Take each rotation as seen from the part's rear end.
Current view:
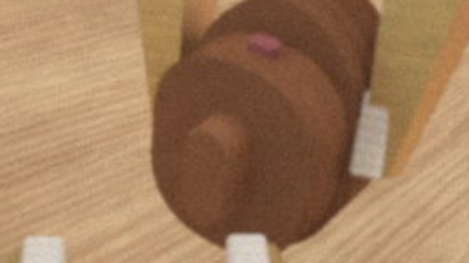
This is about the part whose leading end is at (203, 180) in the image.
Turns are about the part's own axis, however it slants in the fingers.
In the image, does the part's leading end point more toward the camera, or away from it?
Toward
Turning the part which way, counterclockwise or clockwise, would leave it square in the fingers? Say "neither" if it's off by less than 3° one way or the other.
Clockwise
